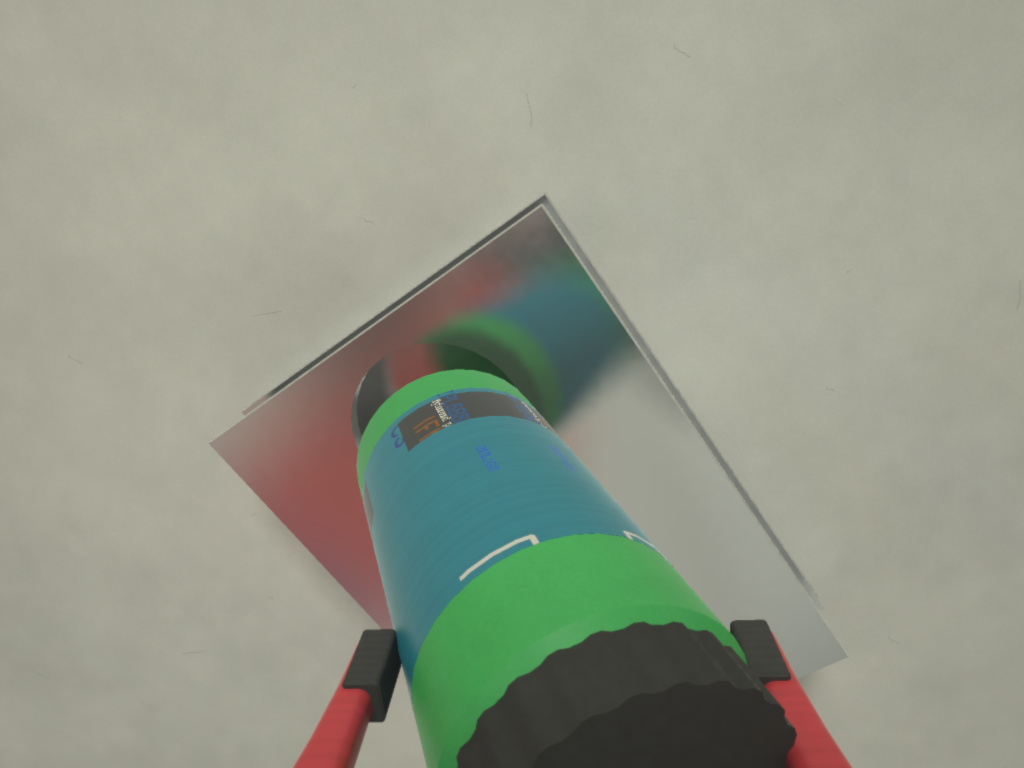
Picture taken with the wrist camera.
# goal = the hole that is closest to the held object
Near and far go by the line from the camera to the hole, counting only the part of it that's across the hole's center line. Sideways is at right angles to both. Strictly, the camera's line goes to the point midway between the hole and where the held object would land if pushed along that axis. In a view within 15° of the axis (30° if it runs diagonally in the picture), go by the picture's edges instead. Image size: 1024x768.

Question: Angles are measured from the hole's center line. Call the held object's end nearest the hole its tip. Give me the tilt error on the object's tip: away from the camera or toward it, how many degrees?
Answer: Away from the camera, 8°

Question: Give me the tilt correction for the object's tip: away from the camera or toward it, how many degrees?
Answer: Toward the camera, 8°

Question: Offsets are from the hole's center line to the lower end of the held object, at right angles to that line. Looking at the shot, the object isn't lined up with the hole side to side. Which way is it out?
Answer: Right

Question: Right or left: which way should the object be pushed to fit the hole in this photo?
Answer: It should be pushed to the left.

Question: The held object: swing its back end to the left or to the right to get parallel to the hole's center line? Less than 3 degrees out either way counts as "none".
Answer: left

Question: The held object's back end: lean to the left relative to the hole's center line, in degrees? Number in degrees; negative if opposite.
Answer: -21

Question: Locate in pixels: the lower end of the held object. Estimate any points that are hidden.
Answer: [451, 455]

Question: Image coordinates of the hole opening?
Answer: [439, 427]

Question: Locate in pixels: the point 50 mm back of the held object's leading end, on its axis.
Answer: [502, 553]

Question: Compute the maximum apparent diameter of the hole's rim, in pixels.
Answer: 179 px

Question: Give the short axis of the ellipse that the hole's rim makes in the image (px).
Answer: 158 px

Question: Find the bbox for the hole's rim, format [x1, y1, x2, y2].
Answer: [351, 343, 528, 504]

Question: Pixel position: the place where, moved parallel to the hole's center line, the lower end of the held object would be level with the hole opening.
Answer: [460, 429]

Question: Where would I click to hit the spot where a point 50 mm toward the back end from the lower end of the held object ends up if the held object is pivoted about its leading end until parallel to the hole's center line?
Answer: [416, 559]
